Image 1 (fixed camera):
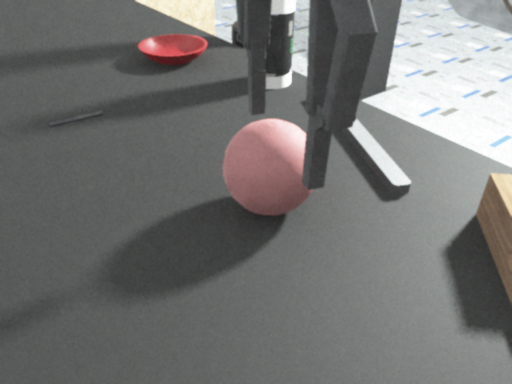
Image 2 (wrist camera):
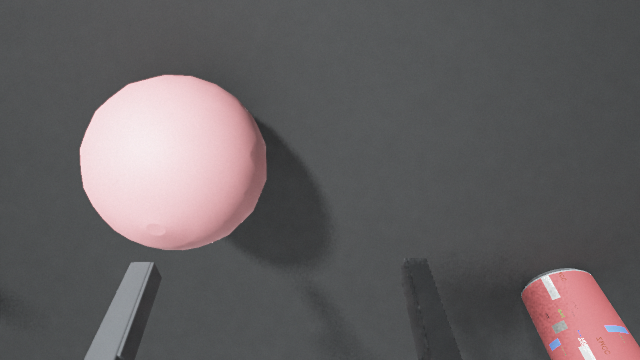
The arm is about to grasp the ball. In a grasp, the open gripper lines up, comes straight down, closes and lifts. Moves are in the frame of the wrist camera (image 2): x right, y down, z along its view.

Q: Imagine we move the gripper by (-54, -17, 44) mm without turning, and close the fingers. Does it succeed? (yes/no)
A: no
